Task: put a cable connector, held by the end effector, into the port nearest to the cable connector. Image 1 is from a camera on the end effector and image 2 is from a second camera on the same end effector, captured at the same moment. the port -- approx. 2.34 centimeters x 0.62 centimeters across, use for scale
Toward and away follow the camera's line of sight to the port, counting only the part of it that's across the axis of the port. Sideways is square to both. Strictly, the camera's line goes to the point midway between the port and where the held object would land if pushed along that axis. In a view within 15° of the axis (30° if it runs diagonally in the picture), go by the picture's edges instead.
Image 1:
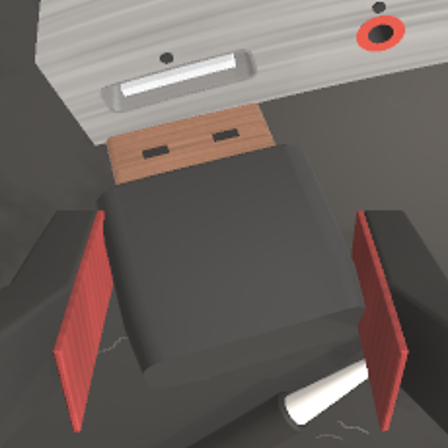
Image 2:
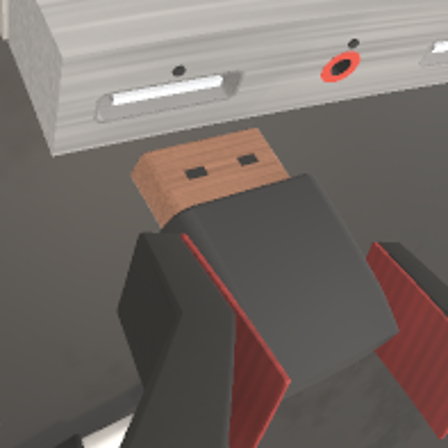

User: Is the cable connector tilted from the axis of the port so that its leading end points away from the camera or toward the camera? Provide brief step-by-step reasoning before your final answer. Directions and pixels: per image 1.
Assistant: If it were straight, the cable connector would be seen about 52° from end-on
It's seen about 51° from end-on
Its tail end leans 52 - 51 = 1° toward the camera, so its leading end points away from the camera
So: away
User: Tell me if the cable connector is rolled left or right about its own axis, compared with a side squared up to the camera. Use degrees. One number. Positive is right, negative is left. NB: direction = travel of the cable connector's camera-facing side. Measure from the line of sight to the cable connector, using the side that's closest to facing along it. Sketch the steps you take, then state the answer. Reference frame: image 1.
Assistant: Across its leading end, its midline runs from (107, 149) to (258, 113)
Square to the camera, that would run from (110, 155) to (257, 106)
So it's rolled about 8° right
So: 8
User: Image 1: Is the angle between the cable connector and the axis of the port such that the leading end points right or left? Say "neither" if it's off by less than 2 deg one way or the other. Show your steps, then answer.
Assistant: Leading end at (183, 130)
30 mm back along its center line: (244, 312)
If it were straight, that would be at (206, 323)
The difference has a component of 39.1 px right
At about 8.13 px/mm, that's 39.1 / 8.13 = 4.8 mm
Its tail end leans asin(4.8 / 30) = 9° that way, so its leading end points left
So: left
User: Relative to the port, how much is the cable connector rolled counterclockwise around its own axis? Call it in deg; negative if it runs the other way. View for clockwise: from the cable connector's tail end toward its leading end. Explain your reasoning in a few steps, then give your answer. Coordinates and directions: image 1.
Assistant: Across its leading end, its midline runs from (107, 149) to (258, 113)
Matched to the port, that would run from (112, 159) to (256, 101)
So it's rolled about 13° clockwise
So: -13
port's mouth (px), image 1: (178, 81)
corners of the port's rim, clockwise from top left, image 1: (100, 89), (247, 49), (255, 75), (114, 112)
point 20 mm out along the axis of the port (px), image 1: (190, 189)
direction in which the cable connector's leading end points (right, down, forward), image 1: [-0.28, -0.85, 0.45]
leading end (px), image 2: (196, 150)
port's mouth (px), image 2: (170, 96)
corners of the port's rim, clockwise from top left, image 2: (100, 96), (243, 70), (233, 96), (95, 122)
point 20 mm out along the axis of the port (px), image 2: (224, 214)
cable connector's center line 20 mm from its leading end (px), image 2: (270, 271)
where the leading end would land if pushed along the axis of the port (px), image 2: (171, 95)
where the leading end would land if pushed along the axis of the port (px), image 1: (178, 81)
